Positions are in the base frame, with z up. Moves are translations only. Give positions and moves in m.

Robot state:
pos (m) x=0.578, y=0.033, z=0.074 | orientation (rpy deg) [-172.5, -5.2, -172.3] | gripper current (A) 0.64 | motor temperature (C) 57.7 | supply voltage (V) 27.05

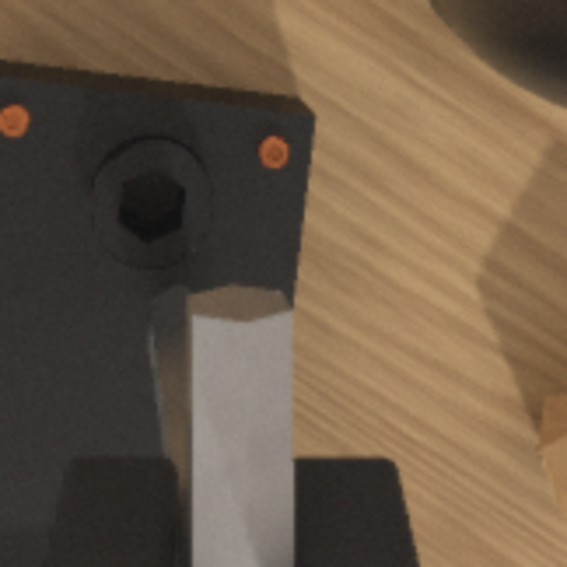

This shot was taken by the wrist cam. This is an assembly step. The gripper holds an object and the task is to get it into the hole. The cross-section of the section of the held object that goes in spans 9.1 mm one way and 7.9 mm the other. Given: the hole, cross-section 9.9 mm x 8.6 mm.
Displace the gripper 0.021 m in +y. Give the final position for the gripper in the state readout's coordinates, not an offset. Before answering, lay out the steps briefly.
Now at x=0.578, y=0.033, z=0.074
Move by x=0.000, y=0.021, z=0.000
x: 0.578 + 0.000 = 0.578
y: 0.033 + 0.021 = 0.054
z: 0.074 + 0.000 = 0.074
Answer: x=0.578, y=0.054, z=0.074
